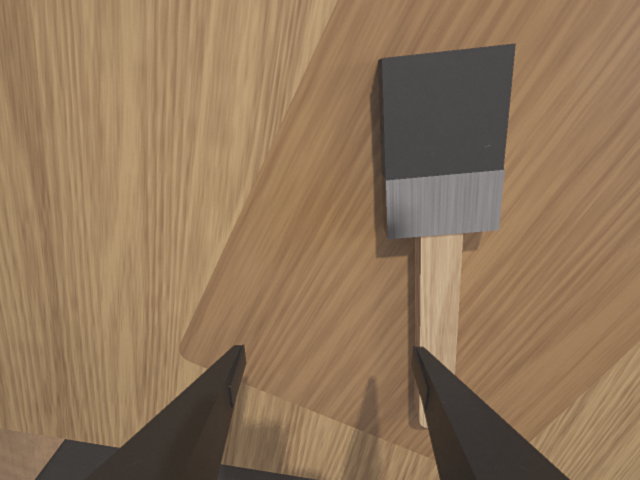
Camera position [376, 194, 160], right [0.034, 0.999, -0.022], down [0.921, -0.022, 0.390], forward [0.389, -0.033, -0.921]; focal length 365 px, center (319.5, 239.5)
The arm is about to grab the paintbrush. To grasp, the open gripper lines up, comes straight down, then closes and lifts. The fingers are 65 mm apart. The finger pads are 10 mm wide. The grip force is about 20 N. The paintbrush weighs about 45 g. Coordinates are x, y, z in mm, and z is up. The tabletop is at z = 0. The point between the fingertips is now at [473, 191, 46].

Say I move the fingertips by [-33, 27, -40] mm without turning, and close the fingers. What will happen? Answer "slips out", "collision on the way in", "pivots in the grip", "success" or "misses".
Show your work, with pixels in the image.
Open fingertips: [313, 235] and [457, 235]
Their height above the table: 5 mm
Way in: a finger hits the paintbrush at [464, 232].
Answer: collision on the way in
